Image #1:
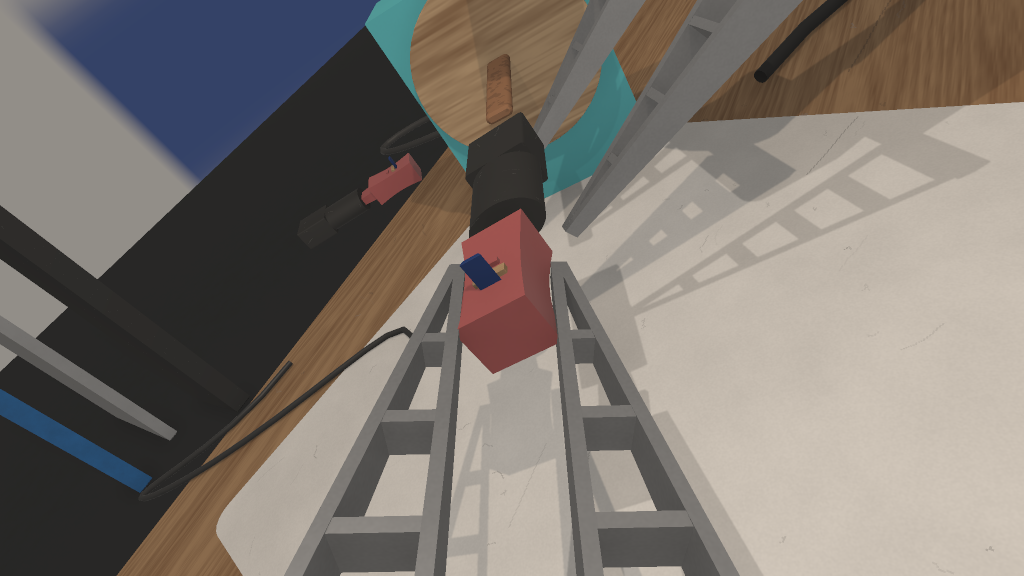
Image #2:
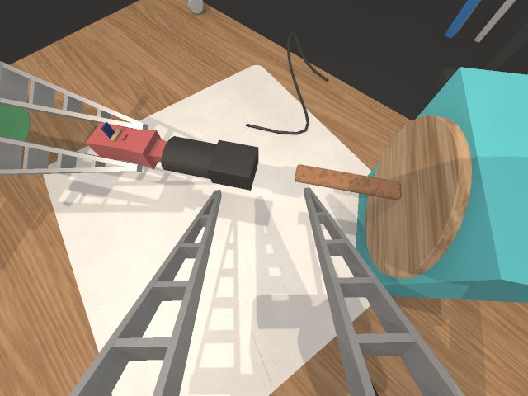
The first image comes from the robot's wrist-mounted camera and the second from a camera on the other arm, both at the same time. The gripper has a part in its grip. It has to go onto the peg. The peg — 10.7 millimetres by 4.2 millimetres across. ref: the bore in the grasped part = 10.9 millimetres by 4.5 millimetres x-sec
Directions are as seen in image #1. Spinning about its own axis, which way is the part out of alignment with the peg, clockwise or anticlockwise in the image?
It's out anticlockwise.
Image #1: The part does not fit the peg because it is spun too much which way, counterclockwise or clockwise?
counterclockwise
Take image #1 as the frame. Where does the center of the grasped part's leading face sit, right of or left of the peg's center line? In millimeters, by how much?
2.2 mm right
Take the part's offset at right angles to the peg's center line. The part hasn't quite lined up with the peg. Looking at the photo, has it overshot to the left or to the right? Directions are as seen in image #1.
It has overshot to the right.
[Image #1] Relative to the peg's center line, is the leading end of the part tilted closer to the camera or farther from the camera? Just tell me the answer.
Farther
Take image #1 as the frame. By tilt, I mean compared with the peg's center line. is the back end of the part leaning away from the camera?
no
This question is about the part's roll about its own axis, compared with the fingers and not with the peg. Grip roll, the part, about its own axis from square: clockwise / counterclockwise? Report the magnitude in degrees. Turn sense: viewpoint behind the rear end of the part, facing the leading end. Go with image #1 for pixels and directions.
32° counterclockwise
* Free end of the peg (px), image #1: x=499, y=115
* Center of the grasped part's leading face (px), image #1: x=506, y=145
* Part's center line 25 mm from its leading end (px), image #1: x=506, y=181
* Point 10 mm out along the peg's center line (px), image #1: x=499, y=127
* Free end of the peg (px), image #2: x=295, y=172
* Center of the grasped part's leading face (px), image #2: x=254, y=169
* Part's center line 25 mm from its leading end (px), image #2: x=212, y=161
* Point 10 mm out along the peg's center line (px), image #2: x=277, y=169
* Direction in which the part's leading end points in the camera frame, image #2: [0.98, 0.20, -0.07]
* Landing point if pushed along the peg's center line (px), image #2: x=294, y=176
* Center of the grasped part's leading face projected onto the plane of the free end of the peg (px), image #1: x=505, y=116
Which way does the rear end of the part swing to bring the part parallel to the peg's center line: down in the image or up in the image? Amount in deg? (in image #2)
1° down
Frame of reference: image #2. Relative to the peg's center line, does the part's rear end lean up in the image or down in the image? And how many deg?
1° up
